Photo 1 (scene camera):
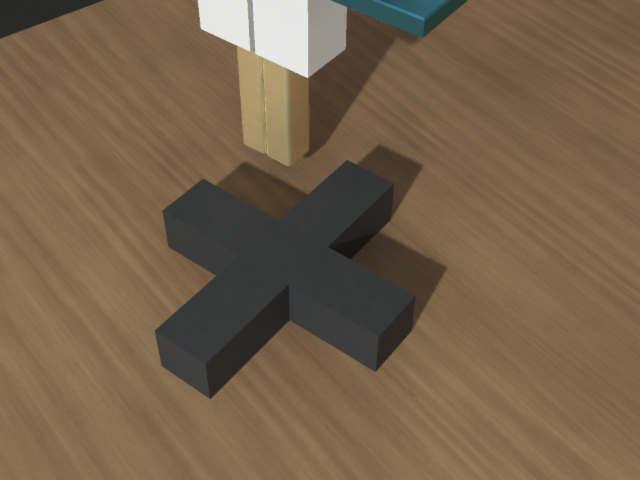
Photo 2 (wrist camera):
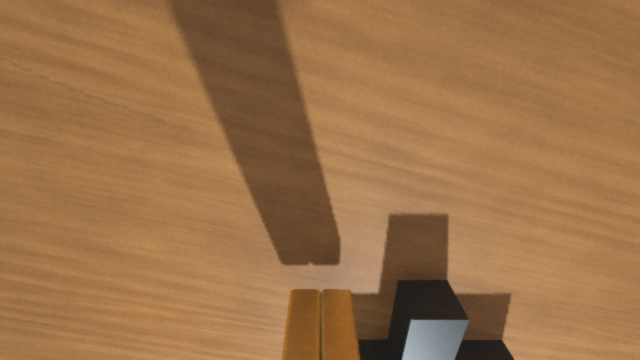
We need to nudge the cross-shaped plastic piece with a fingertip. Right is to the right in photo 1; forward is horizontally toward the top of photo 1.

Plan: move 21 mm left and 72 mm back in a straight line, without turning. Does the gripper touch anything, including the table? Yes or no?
Yes
